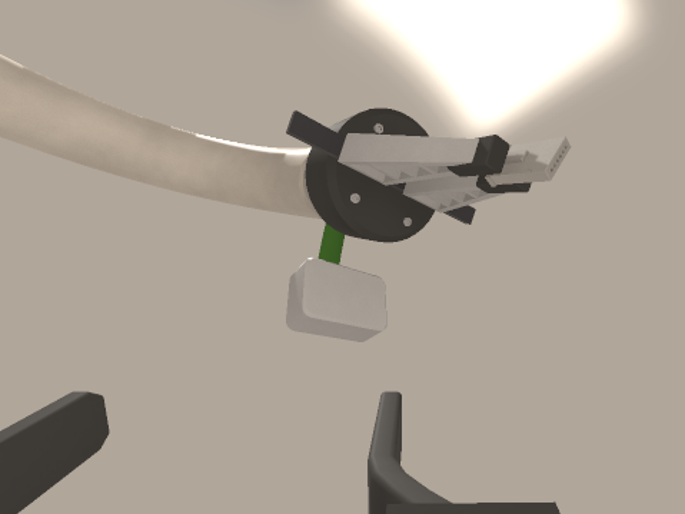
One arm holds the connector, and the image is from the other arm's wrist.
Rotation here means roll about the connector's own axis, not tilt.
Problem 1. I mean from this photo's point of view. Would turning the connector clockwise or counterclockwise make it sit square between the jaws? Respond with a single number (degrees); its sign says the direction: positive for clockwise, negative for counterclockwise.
-18.9
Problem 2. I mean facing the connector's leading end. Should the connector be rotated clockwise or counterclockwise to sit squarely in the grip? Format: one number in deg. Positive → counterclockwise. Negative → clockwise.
18.9
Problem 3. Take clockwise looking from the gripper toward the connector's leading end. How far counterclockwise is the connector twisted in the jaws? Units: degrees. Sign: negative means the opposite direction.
18.9
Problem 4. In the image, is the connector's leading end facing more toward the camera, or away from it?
toward
